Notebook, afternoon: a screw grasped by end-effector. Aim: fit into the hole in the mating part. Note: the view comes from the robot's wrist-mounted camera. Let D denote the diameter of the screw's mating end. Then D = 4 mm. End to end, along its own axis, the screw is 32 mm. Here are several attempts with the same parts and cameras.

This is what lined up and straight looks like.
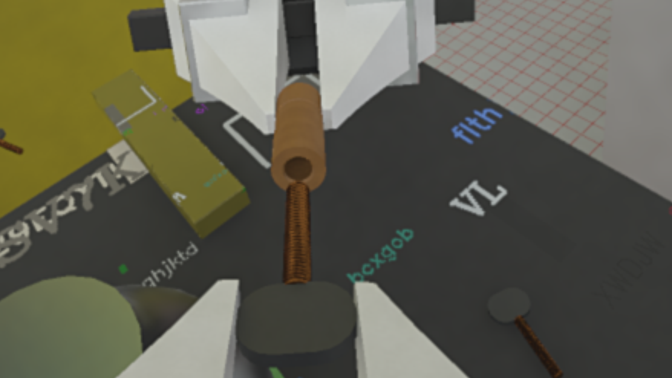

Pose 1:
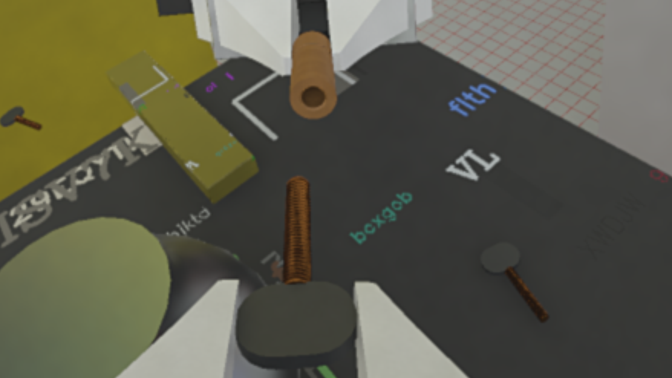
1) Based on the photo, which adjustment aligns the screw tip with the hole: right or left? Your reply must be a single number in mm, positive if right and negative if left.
2.8
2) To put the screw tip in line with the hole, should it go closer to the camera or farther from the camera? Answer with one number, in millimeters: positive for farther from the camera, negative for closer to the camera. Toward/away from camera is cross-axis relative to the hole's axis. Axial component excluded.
-1.7
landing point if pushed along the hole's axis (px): (299, 105)
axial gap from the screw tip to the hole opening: 26.1 mm

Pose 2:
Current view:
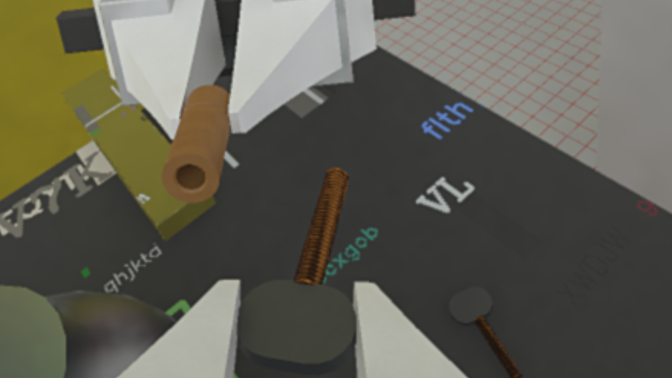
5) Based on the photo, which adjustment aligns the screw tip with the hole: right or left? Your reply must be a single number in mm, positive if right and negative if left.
-23.6
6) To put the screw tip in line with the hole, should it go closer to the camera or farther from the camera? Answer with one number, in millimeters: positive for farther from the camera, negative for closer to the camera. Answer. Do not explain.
3.5
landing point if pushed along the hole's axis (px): (337, 174)
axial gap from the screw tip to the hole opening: 0.6 mm

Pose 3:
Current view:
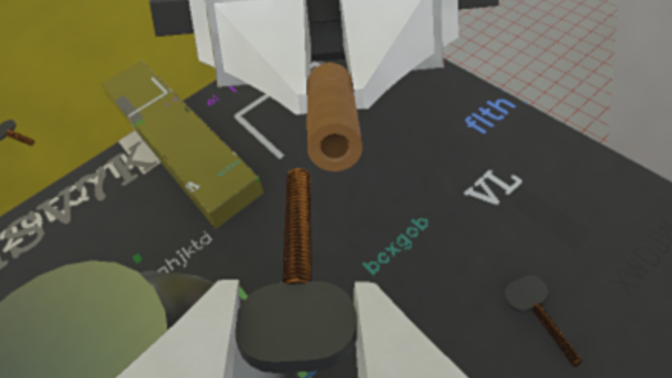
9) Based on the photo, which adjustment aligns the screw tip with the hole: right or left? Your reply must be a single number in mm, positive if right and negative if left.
6.2
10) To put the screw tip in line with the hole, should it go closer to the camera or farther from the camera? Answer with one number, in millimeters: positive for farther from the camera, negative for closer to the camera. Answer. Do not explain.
-1.0
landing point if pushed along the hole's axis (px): (298, 153)
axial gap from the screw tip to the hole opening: 6.5 mm

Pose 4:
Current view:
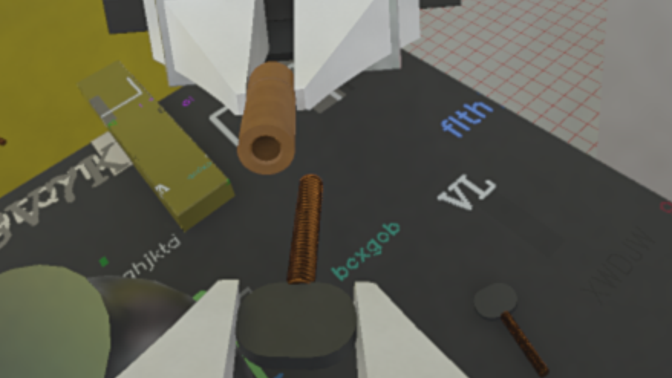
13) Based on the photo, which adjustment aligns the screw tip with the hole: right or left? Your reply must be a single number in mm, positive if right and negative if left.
-7.6
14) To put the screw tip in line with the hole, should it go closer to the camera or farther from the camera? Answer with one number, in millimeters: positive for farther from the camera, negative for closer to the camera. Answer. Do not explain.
-4.8
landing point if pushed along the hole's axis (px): (311, 176)
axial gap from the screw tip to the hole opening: 1.8 mm

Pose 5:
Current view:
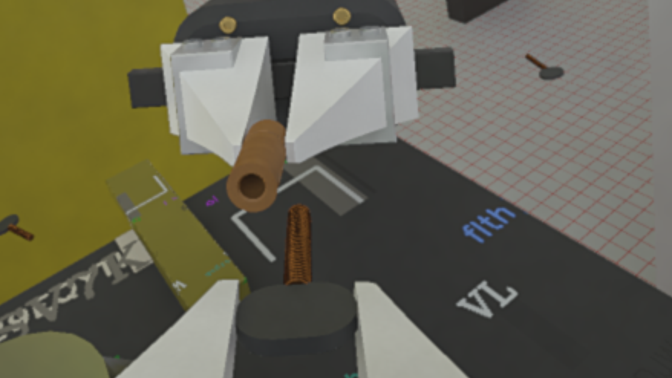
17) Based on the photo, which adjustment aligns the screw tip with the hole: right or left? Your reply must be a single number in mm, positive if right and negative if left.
-9.1
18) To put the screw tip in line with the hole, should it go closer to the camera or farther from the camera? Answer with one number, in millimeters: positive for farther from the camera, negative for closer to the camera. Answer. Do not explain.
2.9
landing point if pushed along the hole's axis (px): (303, 186)
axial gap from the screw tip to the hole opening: 10.7 mm

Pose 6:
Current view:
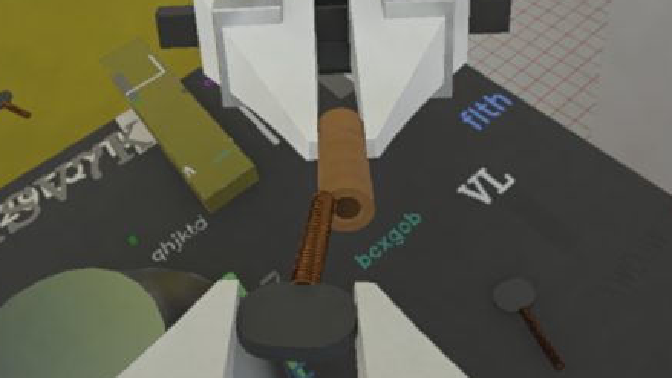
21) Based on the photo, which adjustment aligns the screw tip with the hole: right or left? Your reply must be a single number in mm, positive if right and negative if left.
3.7
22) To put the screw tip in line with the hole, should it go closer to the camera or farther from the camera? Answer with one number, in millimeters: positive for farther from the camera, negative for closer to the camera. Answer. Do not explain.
4.3
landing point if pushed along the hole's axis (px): (324, 191)
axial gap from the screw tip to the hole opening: 2.3 mm

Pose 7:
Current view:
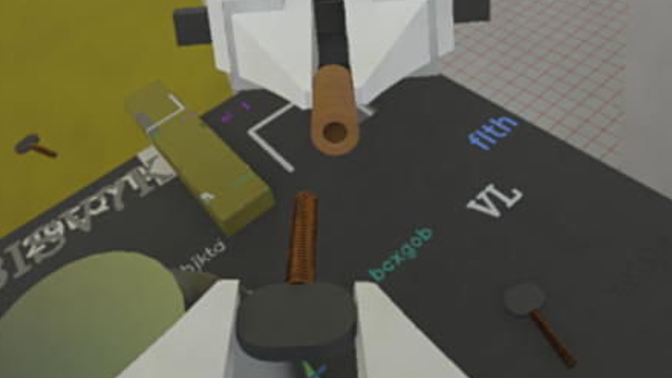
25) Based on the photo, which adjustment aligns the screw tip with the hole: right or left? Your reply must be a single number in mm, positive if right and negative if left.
5.2
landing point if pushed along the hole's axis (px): (308, 133)
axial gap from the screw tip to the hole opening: 22.0 mm
